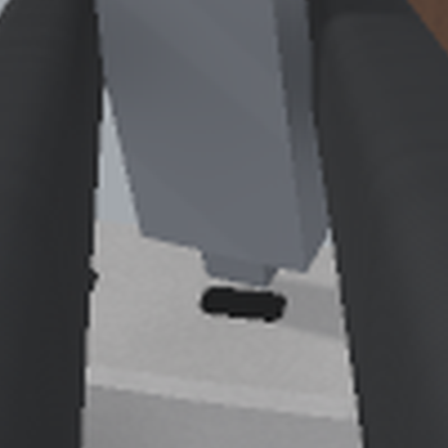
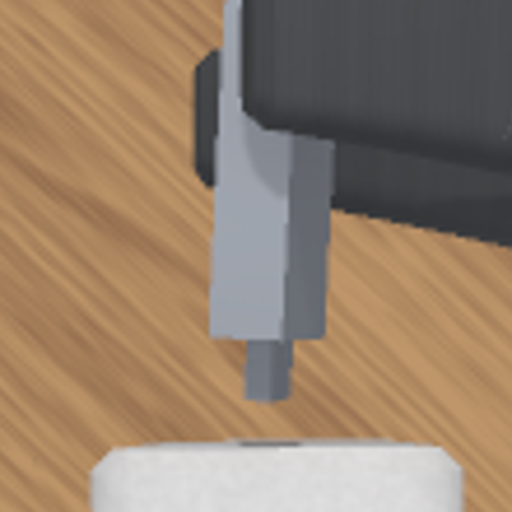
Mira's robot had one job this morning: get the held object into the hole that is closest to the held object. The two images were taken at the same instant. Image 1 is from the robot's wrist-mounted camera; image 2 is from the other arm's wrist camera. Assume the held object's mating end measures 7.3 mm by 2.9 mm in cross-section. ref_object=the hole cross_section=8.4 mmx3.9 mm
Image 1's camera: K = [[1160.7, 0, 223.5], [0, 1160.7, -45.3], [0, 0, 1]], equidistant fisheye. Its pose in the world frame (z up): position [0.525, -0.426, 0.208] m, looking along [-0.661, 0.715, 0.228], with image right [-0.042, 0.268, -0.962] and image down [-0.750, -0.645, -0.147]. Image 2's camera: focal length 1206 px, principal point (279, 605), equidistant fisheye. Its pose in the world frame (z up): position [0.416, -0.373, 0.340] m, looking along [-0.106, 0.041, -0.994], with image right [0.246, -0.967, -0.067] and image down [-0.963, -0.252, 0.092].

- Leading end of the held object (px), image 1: (241, 274)
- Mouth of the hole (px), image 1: (243, 303)
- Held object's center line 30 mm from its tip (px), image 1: (200, 33)
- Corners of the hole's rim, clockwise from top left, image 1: (208, 286), (285, 295), (278, 320), (200, 311)
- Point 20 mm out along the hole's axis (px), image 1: (239, 152)
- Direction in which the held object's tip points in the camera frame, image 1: [0.13, 0.87, 0.47]
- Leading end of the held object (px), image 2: (267, 399)
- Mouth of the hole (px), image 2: (271, 442)
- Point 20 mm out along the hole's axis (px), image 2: (269, 229)
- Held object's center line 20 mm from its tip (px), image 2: (277, 185)
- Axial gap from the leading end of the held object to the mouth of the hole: 4 mm
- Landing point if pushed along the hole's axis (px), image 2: (268, 442)
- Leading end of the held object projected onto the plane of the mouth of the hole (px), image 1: (242, 301)
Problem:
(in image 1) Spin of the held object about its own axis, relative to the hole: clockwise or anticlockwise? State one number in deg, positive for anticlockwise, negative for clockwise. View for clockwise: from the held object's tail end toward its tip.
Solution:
-14
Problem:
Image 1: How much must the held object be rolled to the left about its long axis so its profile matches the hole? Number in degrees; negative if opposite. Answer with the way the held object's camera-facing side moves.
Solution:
-14
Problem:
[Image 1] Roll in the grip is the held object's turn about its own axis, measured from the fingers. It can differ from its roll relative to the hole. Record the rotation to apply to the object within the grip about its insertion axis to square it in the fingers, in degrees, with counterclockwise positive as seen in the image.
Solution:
+27°
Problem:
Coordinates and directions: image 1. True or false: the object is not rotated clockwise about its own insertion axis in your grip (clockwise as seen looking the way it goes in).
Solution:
False
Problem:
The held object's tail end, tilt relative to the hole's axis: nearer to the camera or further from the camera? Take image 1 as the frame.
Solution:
Nearer
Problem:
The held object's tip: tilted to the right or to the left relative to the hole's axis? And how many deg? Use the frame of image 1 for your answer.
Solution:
Right, 6 degrees
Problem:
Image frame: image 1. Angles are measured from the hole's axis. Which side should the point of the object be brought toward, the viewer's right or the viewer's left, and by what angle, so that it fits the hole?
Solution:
The viewer's left, 6°
